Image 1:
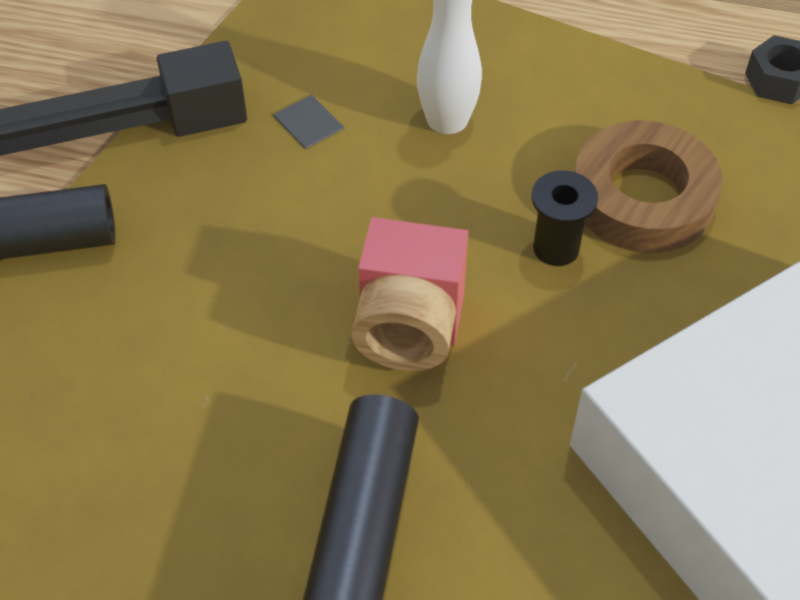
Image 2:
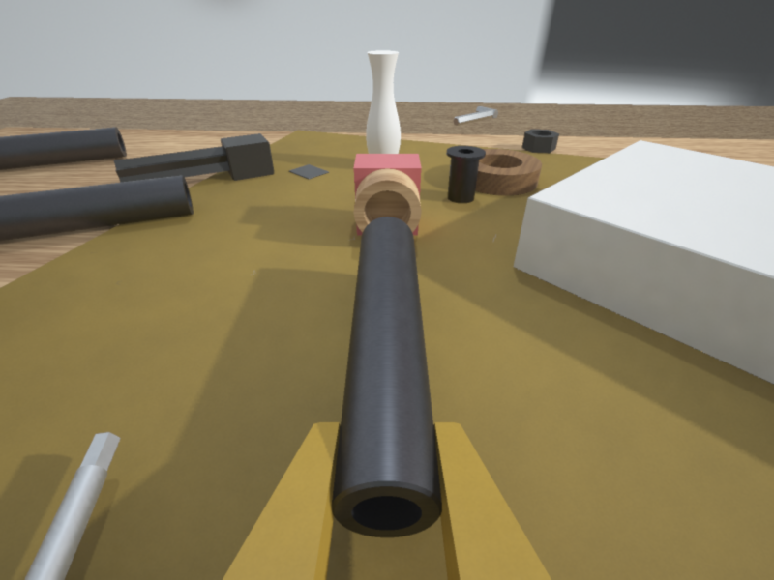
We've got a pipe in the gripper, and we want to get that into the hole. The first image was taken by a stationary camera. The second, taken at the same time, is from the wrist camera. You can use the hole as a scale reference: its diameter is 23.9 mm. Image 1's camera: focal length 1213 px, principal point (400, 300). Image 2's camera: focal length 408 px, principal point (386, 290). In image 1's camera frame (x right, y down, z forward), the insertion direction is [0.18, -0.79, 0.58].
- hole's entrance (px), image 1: (399, 342)
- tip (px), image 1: (384, 414)
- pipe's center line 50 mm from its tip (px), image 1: (353, 550)
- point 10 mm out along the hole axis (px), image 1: (394, 366)
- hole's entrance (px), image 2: (387, 213)
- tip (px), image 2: (387, 240)
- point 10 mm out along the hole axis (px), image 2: (387, 221)
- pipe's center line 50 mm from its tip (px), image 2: (387, 310)
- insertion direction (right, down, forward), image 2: [0.00, -0.58, 0.81]
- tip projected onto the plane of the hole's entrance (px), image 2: (387, 212)
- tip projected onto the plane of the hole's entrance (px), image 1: (399, 342)
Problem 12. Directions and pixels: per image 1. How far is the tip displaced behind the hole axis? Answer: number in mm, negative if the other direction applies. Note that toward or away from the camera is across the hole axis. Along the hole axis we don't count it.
-0.1
